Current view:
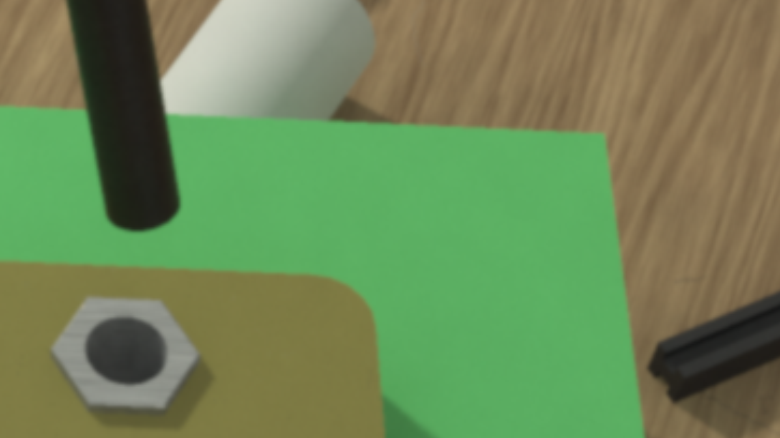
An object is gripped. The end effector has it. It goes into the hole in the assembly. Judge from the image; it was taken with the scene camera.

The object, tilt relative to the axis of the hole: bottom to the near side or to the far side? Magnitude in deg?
Near side, 11 degrees
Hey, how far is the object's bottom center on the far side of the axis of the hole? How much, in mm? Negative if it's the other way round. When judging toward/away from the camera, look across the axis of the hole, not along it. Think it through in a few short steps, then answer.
Bottom at (142, 206), hole at (126, 350)
Gap along the axis ≈ 41.2 mm
Pushed straight in, it lands at (113, 360)
Its miss has a component of 12.2 px to the near side
Scale that way ≈ 5.13 px/mm
Offset = 12.2 / 5.13 = 2.4 mm
=> -2.4
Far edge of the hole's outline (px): (132, 317)
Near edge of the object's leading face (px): (136, 231)
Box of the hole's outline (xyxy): [85, 316, 167, 385]
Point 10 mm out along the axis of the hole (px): (133, 314)
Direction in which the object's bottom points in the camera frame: [0.19, 0.73, 0.65]
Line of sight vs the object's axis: 50 degrees
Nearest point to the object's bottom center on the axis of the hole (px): (156, 196)
